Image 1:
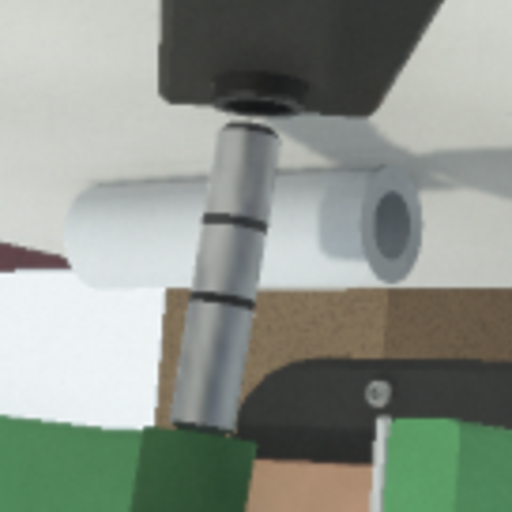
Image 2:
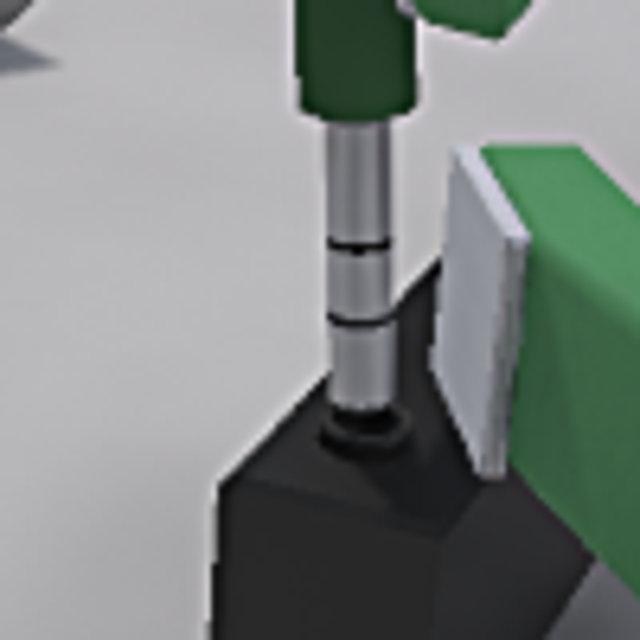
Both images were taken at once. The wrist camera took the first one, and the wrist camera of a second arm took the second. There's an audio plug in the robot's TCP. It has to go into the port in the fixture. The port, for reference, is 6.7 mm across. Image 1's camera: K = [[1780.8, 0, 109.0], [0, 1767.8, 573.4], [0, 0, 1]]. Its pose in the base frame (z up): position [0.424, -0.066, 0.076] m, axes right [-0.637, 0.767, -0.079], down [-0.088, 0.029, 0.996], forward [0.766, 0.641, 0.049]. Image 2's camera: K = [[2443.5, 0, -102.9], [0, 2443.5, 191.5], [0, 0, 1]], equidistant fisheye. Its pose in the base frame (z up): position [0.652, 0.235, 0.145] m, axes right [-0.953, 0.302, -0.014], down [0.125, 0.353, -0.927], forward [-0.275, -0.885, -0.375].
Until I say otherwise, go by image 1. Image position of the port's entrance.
(258, 107)
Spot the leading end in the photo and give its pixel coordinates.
(250, 127)
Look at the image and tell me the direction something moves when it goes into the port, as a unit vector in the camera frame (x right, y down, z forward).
[0.08, -1.00, -0.05]
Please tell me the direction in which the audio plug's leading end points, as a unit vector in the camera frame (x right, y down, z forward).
[0.16, -0.99, -0.05]
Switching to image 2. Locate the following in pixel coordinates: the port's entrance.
(367, 419)
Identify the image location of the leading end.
(361, 403)
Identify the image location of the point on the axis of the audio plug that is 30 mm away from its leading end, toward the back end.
(357, 104)
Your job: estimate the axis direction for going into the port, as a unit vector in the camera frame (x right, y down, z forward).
[0.01, 0.93, 0.37]
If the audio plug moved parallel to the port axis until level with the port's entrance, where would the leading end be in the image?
(360, 420)
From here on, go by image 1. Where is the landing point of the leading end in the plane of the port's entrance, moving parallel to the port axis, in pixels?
(252, 107)
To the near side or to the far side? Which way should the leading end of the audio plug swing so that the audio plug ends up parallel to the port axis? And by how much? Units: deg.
0°
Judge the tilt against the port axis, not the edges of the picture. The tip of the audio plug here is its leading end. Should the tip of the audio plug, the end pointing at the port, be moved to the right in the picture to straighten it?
No
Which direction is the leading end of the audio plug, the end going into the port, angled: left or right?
right
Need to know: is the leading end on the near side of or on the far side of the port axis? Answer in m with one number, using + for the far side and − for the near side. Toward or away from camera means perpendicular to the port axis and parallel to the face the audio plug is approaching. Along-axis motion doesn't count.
0.0005
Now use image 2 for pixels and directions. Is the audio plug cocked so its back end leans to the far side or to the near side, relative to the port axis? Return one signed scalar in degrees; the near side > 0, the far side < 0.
-2
